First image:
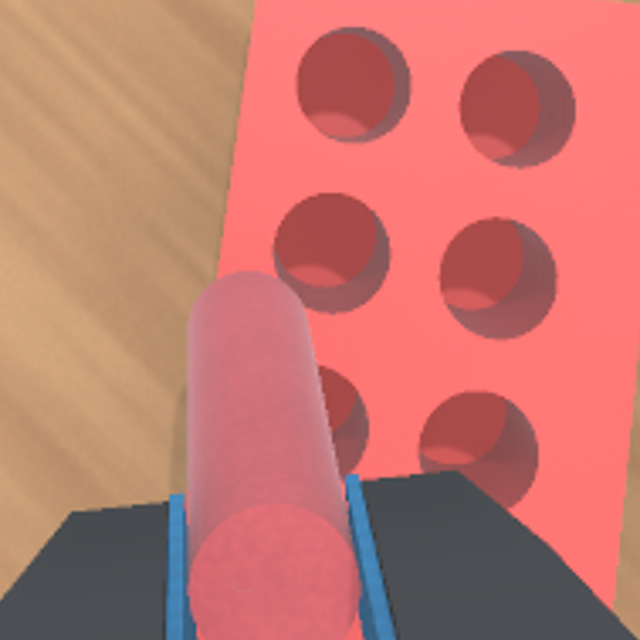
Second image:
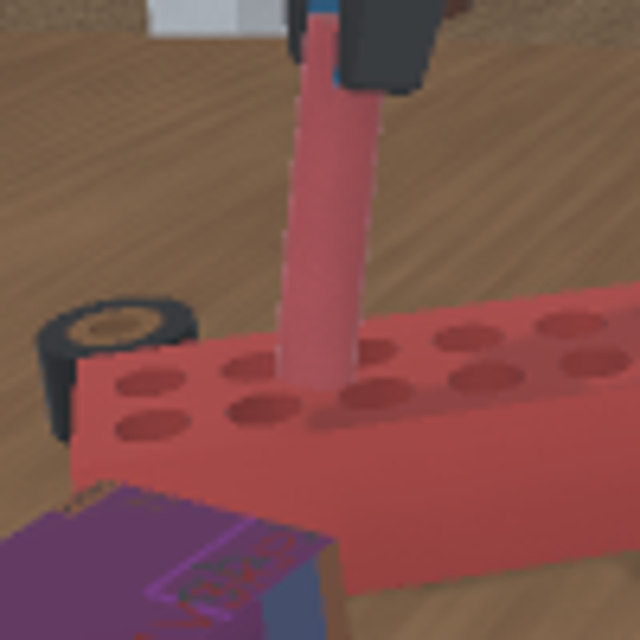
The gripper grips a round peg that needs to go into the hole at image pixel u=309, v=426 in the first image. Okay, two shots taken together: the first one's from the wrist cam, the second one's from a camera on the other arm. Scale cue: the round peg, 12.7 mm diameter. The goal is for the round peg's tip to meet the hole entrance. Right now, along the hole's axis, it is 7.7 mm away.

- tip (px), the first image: x=248, y=330
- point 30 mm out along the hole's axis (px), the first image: x=316, y=488
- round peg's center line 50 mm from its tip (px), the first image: x=271, y=554
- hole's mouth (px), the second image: x=375, y=393
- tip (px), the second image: x=314, y=376
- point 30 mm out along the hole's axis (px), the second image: x=358, y=216
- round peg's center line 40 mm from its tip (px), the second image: x=338, y=122
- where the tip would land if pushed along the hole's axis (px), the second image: x=320, y=421
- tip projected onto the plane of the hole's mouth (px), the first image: x=248, y=321
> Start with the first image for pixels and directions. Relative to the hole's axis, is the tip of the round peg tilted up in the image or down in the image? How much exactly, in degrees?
up, 12°
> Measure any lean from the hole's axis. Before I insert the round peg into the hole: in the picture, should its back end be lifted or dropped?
Lifted
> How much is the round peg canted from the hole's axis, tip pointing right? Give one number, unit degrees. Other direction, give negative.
-3
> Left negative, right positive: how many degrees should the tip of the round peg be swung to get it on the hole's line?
3°
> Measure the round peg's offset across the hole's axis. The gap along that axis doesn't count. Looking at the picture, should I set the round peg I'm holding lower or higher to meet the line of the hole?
lower
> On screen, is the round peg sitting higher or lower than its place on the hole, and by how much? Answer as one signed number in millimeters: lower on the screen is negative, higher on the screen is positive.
+10.9 mm
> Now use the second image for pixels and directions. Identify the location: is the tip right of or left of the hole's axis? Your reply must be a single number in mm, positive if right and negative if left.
-9.3
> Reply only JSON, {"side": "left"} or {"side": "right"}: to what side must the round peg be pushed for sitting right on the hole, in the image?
{"side": "right"}
